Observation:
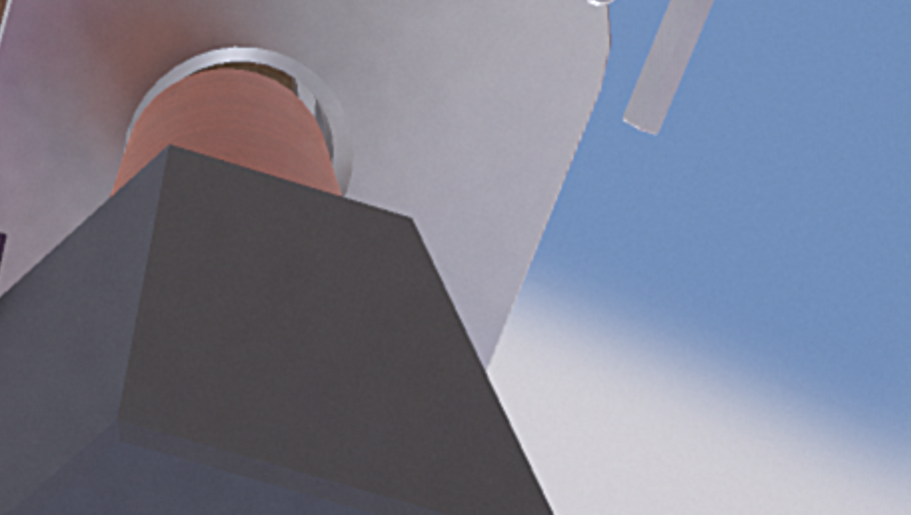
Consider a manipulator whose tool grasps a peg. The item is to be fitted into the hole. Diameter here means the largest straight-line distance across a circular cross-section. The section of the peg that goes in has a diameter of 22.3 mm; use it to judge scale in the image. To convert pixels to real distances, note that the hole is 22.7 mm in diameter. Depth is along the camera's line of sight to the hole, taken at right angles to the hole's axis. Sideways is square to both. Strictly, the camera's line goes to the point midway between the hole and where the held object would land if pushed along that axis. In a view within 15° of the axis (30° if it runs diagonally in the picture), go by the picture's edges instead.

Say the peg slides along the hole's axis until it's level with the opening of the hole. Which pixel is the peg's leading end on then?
(221, 152)
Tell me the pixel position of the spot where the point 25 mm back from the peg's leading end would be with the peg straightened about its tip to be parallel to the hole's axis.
(255, 242)
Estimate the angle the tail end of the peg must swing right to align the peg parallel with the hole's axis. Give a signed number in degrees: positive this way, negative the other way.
5
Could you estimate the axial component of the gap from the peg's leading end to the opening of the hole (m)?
0.005 m
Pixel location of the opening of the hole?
(239, 161)
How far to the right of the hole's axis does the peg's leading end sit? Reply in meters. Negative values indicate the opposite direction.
-0.001
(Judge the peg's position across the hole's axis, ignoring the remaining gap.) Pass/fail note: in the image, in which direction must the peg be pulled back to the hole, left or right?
Right
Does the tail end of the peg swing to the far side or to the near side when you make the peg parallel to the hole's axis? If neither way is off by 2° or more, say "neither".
far side
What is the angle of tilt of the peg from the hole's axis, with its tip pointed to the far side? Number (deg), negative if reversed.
4
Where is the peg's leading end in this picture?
(226, 165)
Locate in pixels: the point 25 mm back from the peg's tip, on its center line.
(226, 232)
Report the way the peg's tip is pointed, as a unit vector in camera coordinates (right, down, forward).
[0.01, -0.27, 0.96]
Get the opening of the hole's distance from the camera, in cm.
14.8 cm
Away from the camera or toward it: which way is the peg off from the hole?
toward
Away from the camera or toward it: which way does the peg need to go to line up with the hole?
away
